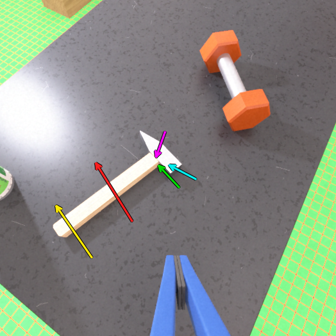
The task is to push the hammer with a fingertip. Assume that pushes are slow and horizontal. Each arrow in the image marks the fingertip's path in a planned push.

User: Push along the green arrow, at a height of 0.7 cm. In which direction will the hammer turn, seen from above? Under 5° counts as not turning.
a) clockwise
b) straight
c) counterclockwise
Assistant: b
